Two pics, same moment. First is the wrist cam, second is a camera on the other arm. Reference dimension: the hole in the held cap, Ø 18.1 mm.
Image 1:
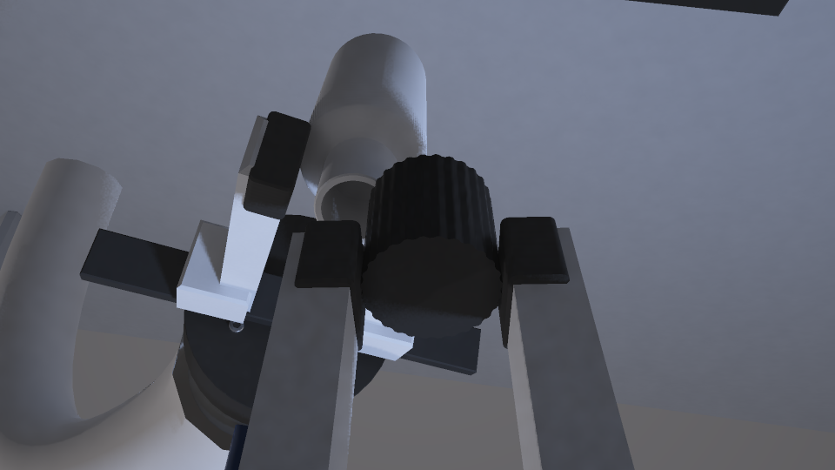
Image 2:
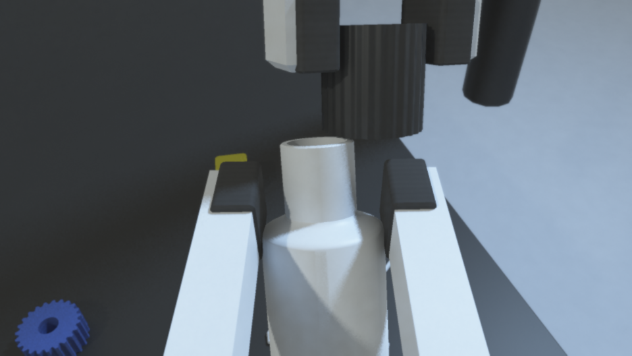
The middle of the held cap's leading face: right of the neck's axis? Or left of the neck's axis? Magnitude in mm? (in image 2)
13 mm right

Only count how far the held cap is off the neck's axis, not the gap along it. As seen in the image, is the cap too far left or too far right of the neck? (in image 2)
Too far right

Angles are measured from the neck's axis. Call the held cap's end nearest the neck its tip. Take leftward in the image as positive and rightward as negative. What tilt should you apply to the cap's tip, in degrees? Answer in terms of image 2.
-2.5°

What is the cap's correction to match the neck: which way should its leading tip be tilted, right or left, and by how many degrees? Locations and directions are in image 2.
Right, 2.5 degrees

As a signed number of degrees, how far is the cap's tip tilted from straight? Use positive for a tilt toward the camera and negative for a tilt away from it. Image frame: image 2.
-5.6°

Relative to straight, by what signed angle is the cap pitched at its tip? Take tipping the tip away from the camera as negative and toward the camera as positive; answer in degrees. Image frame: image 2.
-5.6°

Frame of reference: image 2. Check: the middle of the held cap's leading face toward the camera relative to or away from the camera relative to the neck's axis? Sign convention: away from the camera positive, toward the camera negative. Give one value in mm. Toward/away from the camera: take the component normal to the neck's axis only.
8
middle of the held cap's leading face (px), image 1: (430, 205)
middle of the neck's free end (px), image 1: (355, 210)
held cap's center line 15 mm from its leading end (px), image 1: (430, 257)
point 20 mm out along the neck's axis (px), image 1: (344, 271)
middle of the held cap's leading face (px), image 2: (371, 128)
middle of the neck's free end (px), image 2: (316, 141)
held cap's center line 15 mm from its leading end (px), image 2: (372, 62)
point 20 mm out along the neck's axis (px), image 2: (311, 48)
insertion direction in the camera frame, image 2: [0.06, 0.98, 0.20]
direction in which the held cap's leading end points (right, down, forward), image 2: [0.02, 0.95, 0.30]
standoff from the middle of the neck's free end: 1 mm
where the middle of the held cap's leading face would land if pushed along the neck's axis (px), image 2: (372, 134)
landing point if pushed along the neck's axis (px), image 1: (429, 202)

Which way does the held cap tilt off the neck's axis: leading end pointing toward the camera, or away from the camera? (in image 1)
toward

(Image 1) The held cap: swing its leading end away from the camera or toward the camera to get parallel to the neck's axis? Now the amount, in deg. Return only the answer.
6.1° away
